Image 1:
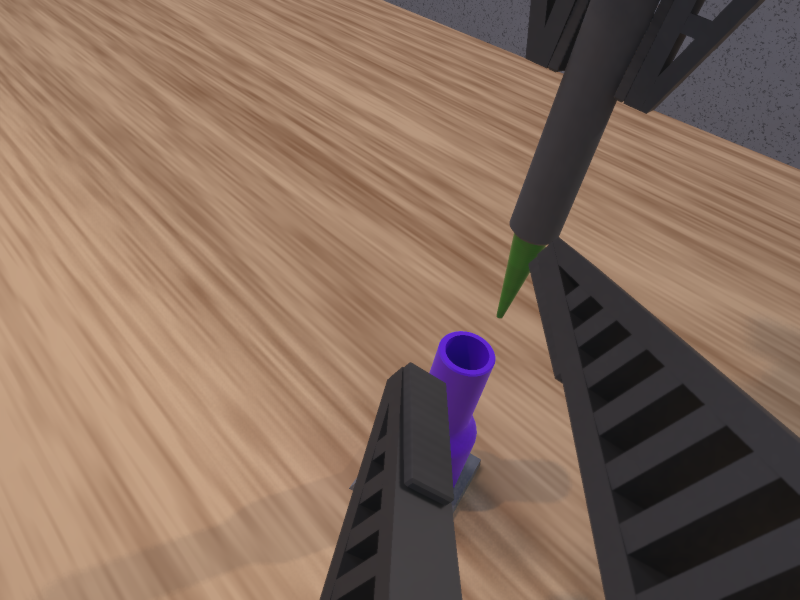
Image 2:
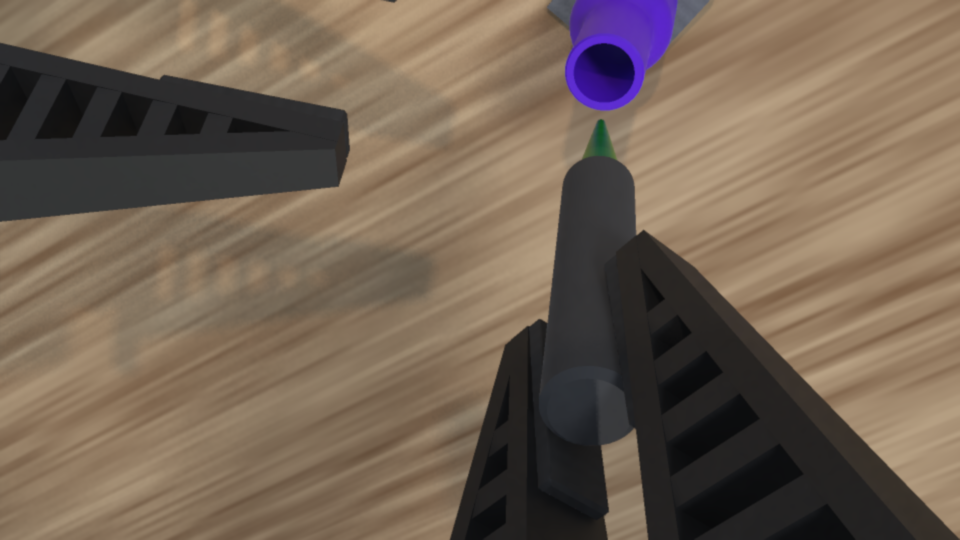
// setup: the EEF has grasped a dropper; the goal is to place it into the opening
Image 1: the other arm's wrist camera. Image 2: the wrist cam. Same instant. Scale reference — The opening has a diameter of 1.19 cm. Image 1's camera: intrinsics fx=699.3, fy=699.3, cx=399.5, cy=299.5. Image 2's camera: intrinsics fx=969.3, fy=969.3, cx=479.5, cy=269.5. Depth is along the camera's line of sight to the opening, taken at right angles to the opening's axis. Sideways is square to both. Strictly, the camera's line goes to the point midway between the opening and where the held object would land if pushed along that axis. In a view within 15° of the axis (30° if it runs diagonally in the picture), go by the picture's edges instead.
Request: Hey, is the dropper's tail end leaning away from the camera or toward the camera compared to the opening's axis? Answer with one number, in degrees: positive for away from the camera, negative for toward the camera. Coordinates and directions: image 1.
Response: 6.0
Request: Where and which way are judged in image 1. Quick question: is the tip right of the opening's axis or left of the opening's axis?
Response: Right
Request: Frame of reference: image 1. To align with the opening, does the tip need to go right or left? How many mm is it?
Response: Left, 4 mm
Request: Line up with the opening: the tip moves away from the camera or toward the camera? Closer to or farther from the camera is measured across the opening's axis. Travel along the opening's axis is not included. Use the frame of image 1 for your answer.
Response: Toward
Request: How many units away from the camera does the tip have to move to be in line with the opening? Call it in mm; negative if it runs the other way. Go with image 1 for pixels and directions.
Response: -4
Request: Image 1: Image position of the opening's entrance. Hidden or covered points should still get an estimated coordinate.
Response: x=467, y=352
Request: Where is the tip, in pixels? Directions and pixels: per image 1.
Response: x=499, y=316
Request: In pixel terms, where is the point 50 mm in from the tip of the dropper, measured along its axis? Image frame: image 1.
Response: x=570, y=138
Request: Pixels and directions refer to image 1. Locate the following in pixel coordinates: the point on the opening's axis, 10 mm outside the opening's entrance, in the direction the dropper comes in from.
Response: x=477, y=326
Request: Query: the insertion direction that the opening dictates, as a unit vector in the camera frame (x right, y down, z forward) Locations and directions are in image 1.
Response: [-0.18, 0.69, 0.70]
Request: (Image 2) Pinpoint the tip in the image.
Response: x=600, y=123
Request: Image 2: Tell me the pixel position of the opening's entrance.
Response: x=604, y=73
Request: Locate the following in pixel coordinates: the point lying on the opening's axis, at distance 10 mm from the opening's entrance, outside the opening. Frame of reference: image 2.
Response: x=598, y=89
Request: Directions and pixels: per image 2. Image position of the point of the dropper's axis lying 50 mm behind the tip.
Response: x=595, y=262
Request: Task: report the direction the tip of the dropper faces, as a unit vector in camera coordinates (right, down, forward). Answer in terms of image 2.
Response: [0.12, -0.52, 0.85]
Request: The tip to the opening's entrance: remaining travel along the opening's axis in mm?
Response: 13 mm
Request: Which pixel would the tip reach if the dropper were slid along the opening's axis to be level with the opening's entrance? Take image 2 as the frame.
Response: x=608, y=100
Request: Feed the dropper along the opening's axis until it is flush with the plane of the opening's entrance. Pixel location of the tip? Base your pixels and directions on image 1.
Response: x=486, y=349
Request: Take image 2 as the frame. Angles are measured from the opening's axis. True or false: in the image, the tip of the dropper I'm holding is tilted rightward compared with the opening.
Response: False
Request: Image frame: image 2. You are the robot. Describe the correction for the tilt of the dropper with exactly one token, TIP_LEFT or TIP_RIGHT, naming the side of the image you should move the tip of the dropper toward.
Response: TIP_RIGHT
